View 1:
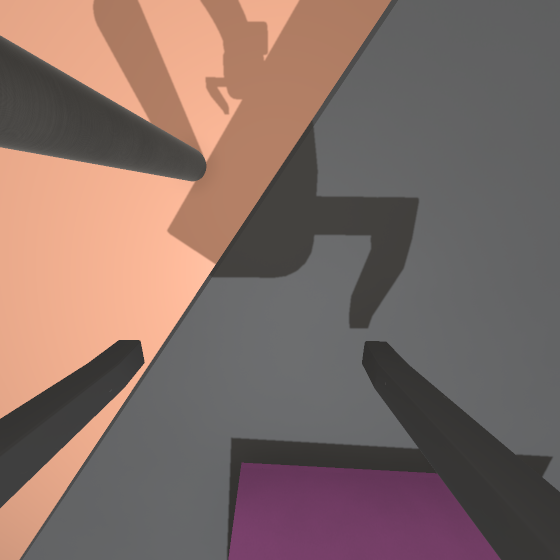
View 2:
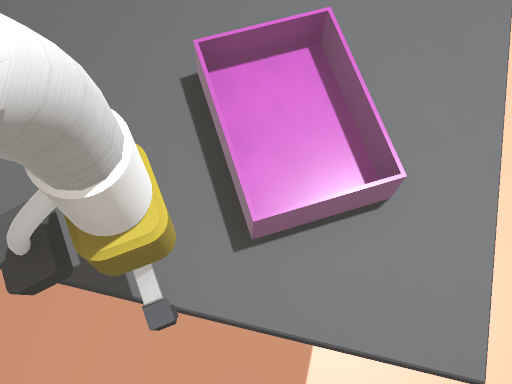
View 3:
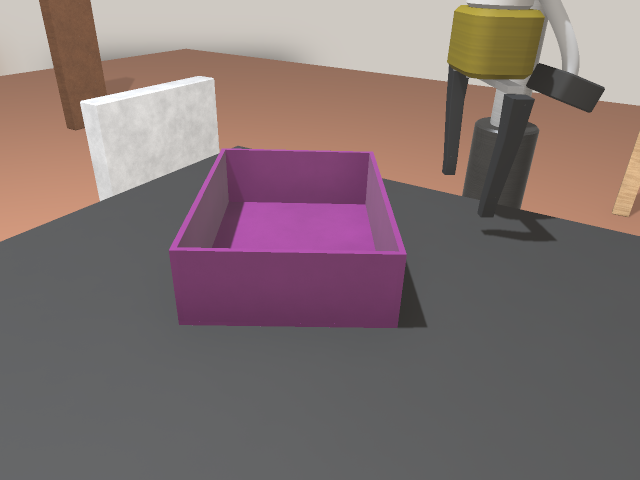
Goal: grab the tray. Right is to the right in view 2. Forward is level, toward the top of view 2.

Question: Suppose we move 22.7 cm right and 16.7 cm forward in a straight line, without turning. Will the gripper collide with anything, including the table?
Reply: Yes
